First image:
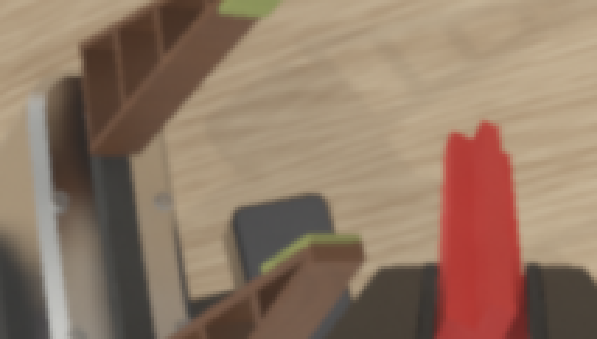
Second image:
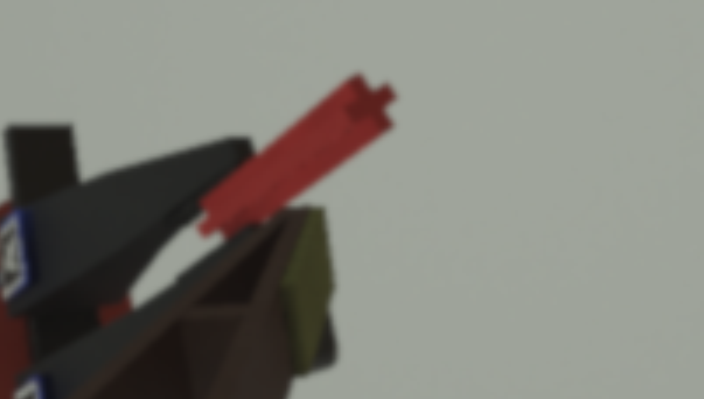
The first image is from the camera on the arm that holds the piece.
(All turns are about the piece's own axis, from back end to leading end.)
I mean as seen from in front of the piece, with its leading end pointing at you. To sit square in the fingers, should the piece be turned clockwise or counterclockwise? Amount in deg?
clockwise, 24 degrees

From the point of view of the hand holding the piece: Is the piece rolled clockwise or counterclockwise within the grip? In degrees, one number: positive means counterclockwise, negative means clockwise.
-24

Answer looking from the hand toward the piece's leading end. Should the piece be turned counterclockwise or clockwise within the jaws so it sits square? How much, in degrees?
counterclockwise, 24 degrees

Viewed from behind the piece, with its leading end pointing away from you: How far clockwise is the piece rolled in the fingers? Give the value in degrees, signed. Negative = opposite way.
24
